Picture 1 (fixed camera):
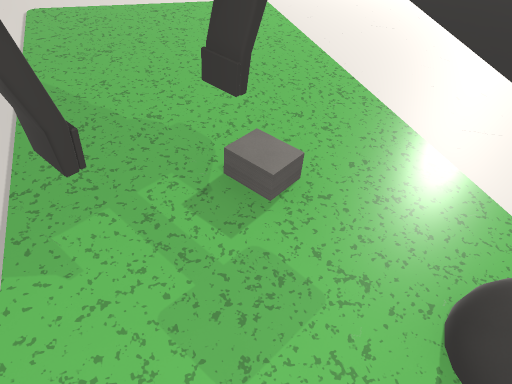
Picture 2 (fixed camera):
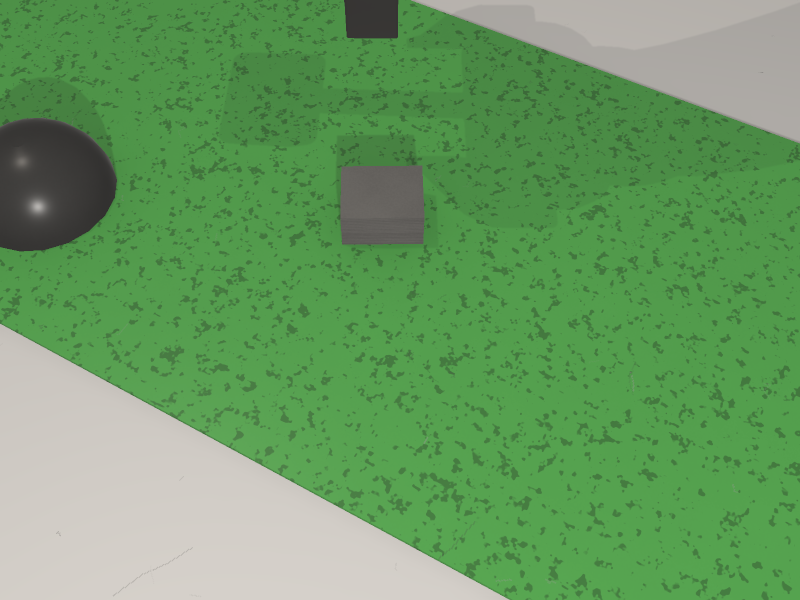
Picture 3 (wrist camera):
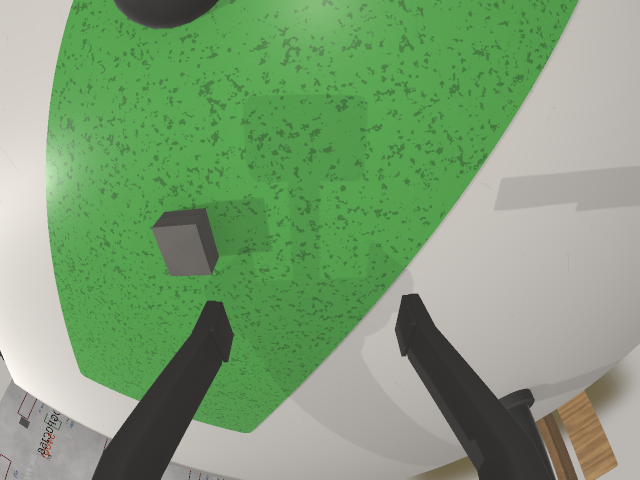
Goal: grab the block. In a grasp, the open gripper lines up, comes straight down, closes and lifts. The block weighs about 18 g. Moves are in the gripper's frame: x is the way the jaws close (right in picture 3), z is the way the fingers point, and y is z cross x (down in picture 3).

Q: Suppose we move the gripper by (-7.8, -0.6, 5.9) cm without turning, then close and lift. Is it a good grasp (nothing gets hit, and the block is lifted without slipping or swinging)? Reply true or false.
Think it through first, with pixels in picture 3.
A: Open fingertips: (131, 235) and (232, 230)
Their height above the table: 1.4 cm
Way in: clear.
The fingers overlap it by 0.5 cm from their tips.
Width at the pads: 2.9 cm
Once gripped, the pads press on it head-on.
Weight: about 18 g
Center of mass: (186, 243), 1.1 cm horizontally from the middle of where it's gripped
The pads can hold that.
Answer: true

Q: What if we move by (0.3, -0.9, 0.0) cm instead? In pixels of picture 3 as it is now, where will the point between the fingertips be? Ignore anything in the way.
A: (319, 302)

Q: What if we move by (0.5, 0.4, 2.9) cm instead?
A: (323, 276)

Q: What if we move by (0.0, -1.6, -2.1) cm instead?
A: (311, 334)

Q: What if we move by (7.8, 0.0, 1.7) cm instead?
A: (474, 277)

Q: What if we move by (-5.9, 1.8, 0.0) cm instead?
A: (188, 342)

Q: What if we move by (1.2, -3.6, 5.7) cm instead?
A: (334, 177)

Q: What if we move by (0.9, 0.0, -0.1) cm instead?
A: (335, 318)

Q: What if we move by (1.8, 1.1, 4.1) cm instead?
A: (346, 270)
